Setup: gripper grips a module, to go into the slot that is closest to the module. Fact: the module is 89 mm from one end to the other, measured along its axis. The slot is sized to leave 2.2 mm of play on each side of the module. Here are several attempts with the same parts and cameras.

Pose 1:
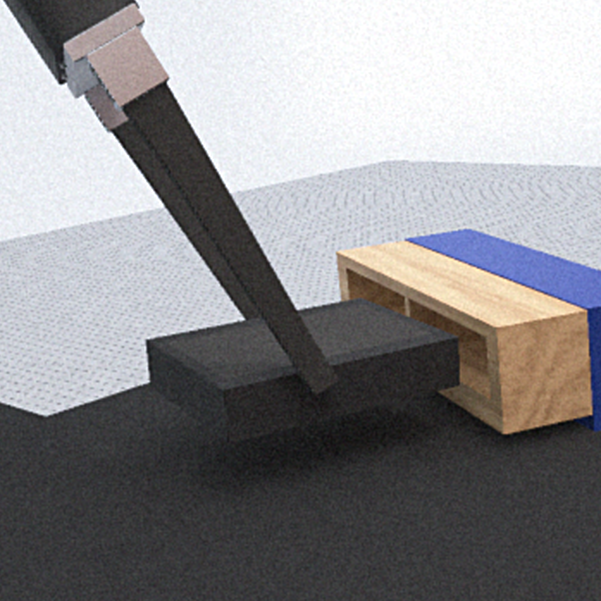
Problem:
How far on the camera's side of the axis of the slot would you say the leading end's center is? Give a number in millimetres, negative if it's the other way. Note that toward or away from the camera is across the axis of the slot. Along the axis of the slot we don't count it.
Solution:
-8.1
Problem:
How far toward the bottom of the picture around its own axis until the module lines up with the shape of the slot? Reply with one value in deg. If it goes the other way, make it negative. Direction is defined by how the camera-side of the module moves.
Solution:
-3
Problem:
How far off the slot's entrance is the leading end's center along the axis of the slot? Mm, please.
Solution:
11.3 mm

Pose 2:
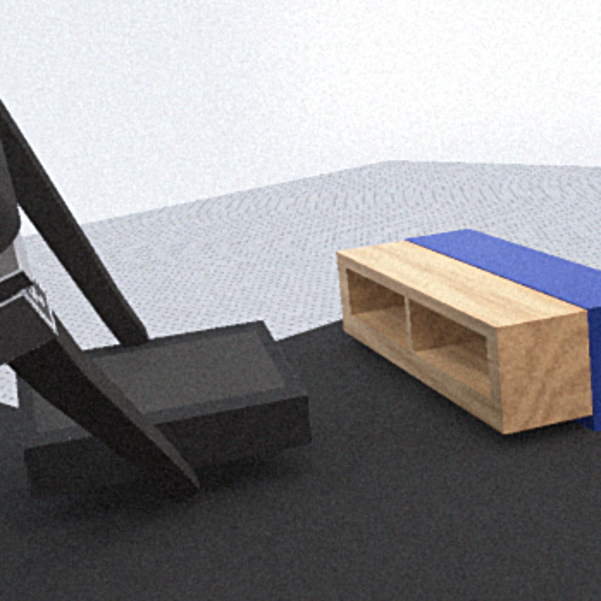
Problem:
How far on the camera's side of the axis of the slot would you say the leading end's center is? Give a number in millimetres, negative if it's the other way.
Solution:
0.5
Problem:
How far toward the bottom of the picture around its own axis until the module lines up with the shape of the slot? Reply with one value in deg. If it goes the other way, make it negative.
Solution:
-9
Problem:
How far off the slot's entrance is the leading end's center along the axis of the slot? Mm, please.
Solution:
62.0 mm

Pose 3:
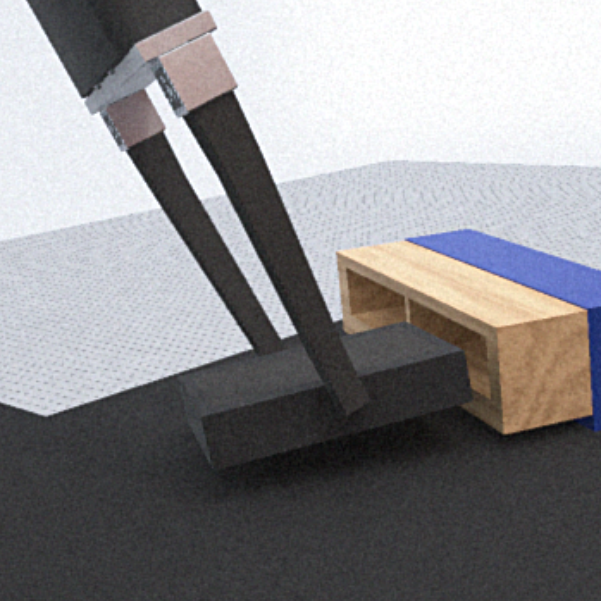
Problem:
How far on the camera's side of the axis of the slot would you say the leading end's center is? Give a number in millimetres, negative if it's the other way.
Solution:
9.2
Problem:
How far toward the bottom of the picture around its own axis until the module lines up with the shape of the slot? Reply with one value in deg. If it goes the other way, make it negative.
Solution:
4
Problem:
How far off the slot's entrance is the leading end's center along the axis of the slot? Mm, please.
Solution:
7.8 mm

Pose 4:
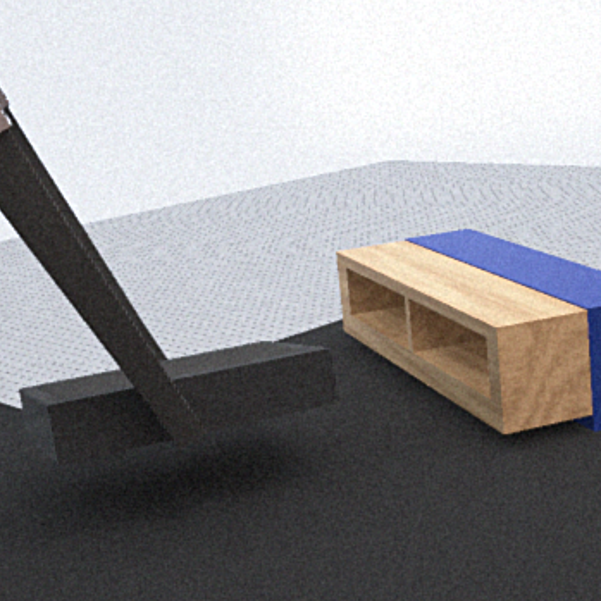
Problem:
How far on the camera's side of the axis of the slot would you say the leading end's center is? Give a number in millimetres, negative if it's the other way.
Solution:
7.5
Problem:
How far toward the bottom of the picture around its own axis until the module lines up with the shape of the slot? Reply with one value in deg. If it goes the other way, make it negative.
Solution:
10
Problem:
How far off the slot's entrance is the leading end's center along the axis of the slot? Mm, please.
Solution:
58.2 mm

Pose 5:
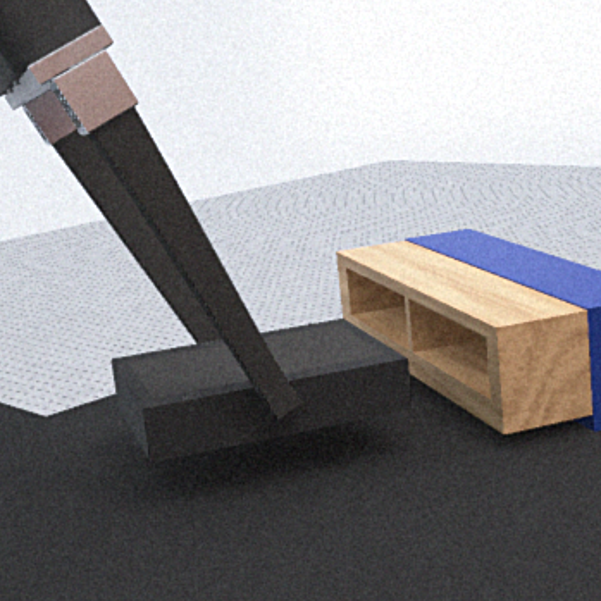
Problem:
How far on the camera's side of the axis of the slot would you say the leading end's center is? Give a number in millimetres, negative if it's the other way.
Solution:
-1.0
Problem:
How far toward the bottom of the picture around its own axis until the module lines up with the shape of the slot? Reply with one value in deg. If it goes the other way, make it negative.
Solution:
0
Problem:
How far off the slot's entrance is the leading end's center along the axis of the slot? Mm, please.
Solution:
27.5 mm

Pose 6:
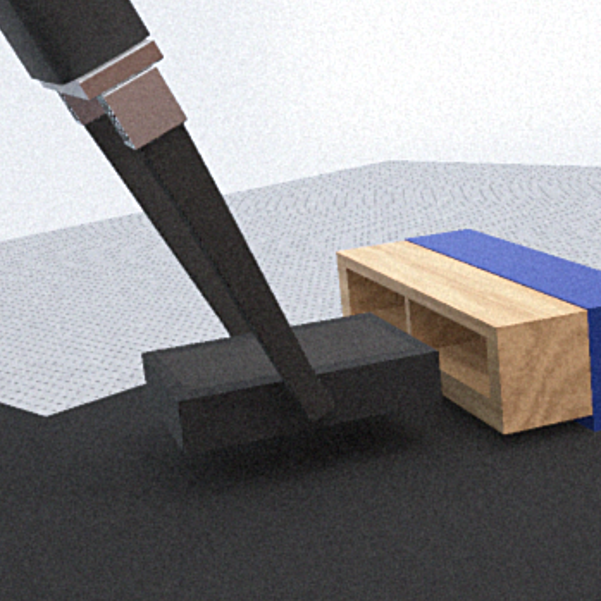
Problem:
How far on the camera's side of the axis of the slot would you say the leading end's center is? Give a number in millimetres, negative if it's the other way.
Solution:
0.0
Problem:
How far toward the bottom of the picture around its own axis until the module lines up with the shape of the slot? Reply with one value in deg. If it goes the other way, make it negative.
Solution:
0
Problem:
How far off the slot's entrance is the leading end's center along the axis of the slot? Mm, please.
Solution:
16.7 mm
